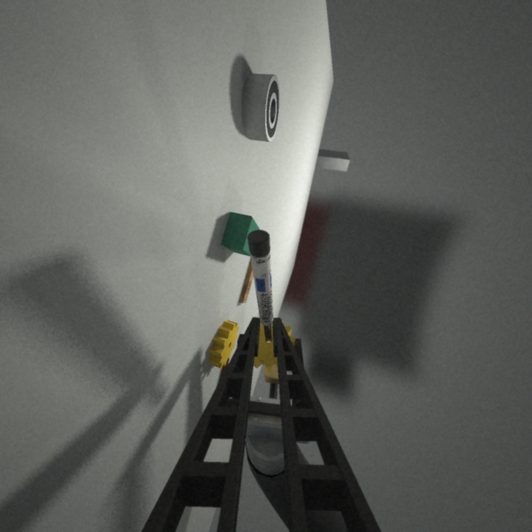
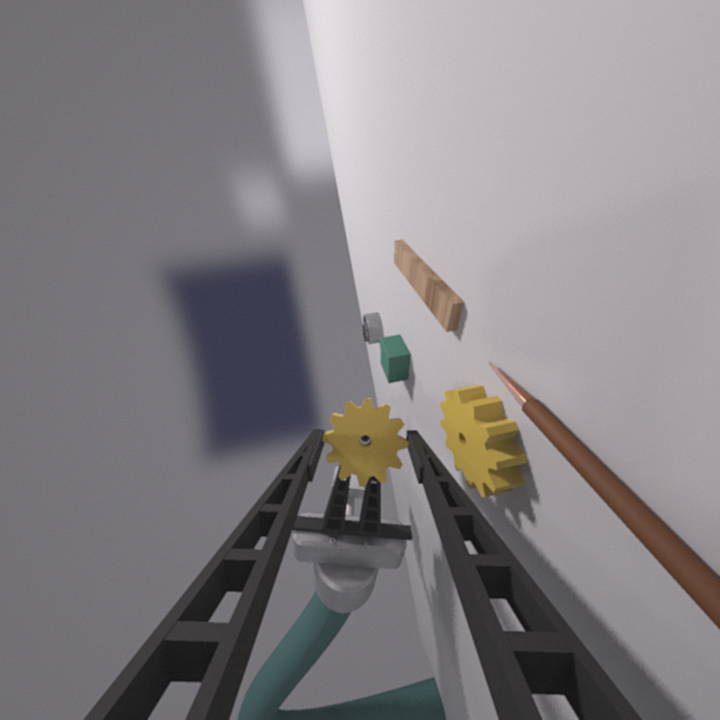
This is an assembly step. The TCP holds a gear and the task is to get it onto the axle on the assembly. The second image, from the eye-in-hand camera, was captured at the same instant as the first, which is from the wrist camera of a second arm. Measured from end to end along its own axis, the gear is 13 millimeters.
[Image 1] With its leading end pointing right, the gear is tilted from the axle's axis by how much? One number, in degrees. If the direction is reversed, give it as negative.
-0.1

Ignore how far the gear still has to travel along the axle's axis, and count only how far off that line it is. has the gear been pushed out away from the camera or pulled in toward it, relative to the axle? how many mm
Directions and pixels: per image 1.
pushed out away from the camera, 1.1 mm

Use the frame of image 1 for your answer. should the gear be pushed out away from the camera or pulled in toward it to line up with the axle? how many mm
pulled in toward the camera, 1.1 mm

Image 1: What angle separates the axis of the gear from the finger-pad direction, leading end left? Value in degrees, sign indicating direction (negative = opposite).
0.0

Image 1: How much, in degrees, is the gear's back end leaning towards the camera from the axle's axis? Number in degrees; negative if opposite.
+0.3
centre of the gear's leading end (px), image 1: [268, 338]
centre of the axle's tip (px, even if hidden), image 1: [268, 336]
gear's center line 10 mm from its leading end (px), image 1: [269, 343]
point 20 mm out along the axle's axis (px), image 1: [269, 345]
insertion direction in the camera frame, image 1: [-0.05, -0.72, -0.70]
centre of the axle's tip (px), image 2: [365, 437]
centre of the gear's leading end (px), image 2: [365, 437]
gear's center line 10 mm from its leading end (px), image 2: [365, 440]
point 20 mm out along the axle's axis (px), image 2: [365, 442]
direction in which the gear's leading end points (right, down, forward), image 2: [0.02, 0.14, 0.99]
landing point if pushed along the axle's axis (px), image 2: [365, 435]
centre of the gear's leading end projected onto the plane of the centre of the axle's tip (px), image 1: [268, 335]
